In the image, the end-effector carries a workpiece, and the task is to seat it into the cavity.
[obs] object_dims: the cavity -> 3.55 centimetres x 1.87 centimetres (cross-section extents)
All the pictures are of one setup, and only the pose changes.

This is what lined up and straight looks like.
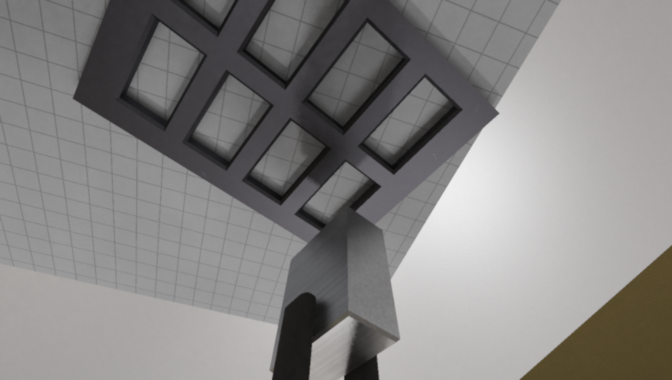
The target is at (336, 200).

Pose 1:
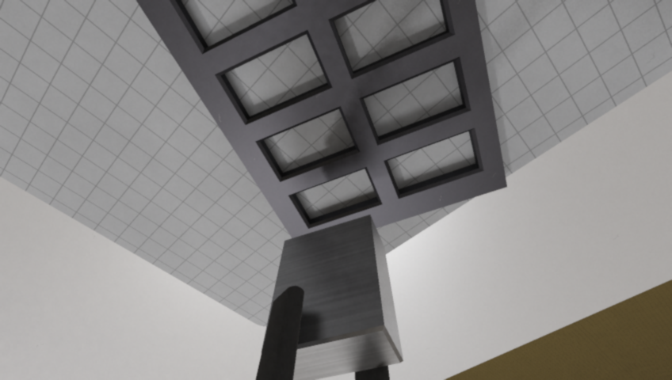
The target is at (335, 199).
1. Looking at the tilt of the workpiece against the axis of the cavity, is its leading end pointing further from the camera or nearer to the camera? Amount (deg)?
1° nearer

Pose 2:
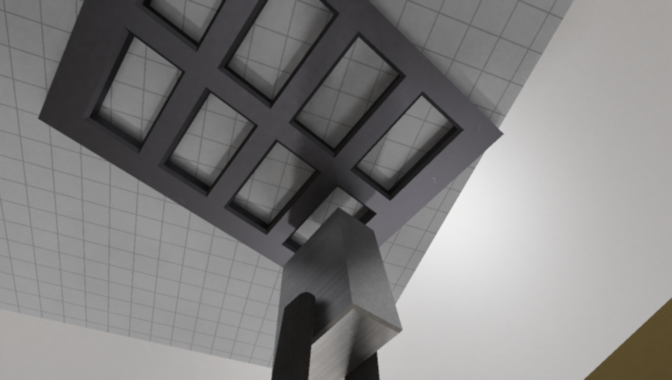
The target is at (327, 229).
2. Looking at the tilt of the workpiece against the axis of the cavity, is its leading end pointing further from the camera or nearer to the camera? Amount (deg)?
1° nearer

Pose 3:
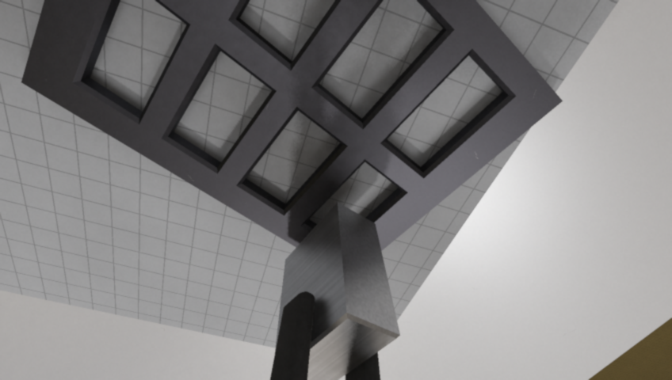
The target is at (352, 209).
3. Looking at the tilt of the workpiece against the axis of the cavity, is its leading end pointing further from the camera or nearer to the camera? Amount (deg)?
3° nearer

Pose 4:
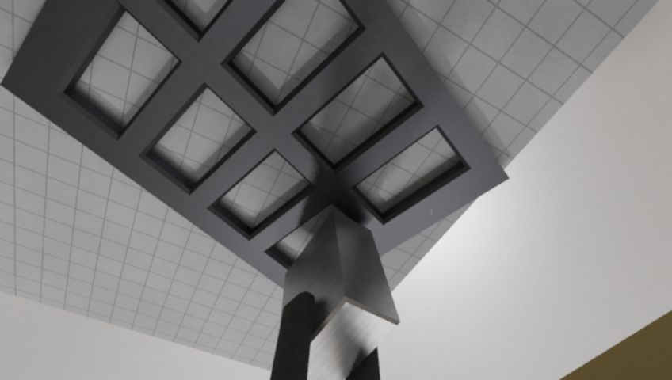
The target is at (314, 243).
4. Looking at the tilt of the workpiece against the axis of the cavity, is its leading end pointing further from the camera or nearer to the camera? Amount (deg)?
7° further

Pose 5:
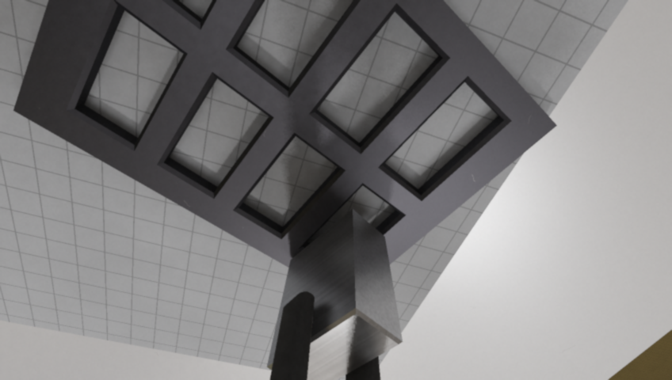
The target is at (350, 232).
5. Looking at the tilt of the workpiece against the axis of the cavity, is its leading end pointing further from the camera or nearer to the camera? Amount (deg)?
1° further

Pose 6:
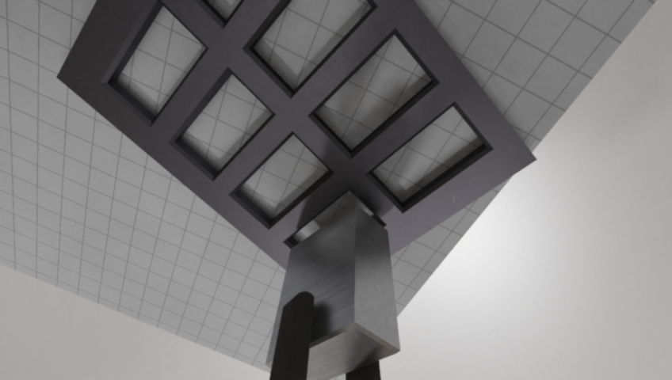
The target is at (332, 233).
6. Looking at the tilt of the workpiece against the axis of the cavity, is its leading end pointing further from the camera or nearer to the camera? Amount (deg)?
10° nearer

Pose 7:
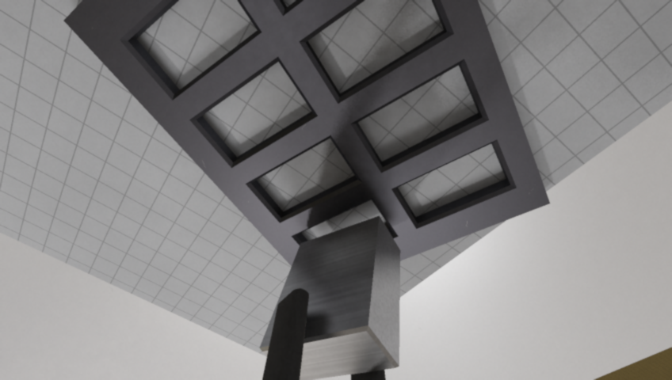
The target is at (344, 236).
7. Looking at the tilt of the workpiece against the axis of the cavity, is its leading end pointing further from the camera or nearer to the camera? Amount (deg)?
1° nearer
